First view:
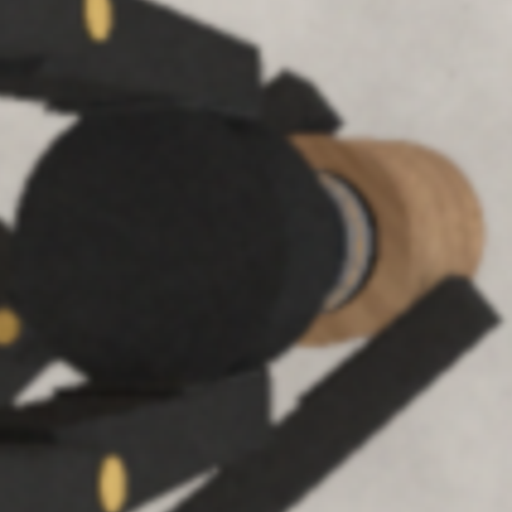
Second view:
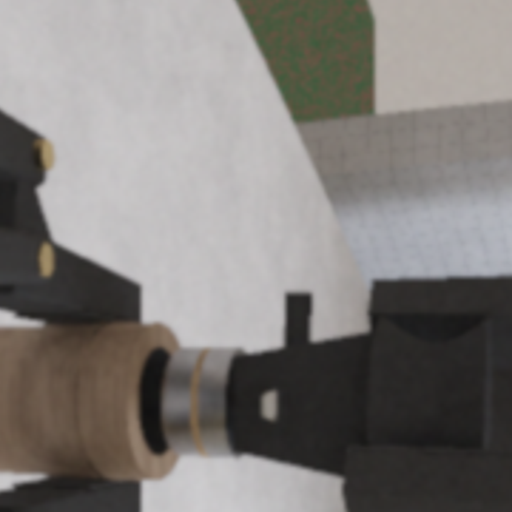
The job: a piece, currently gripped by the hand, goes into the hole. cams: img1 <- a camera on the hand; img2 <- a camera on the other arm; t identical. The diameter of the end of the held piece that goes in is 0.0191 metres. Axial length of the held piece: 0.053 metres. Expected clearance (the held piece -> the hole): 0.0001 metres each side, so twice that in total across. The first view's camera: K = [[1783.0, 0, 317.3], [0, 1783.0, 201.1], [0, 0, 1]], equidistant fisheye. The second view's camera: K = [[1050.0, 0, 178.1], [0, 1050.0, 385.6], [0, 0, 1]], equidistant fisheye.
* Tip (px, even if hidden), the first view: (299, 242)
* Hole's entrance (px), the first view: (309, 241)
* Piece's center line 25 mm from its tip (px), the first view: (236, 244)
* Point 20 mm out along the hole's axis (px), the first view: (252, 247)
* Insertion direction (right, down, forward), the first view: [0.34, -0.01, 0.94]
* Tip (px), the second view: (179, 401)
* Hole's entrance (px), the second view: (160, 401)
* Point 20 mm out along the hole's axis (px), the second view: (269, 402)
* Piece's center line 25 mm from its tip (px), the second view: (320, 405)
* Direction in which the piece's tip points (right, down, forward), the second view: [-0.95, -0.02, 0.32]
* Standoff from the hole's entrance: 0.37 cm
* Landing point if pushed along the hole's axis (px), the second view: (160, 401)
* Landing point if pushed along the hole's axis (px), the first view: (309, 241)

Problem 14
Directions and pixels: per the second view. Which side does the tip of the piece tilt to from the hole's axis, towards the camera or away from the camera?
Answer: Towards

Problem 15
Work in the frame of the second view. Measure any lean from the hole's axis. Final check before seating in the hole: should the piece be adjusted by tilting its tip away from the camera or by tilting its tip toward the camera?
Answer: It should be adjusted by tilting its tip 3° away from the camera.

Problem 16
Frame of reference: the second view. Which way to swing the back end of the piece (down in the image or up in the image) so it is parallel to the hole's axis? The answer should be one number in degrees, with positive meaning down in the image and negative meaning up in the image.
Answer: -1

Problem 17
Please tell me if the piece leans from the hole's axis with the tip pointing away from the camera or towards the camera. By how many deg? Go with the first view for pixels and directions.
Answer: 3° away
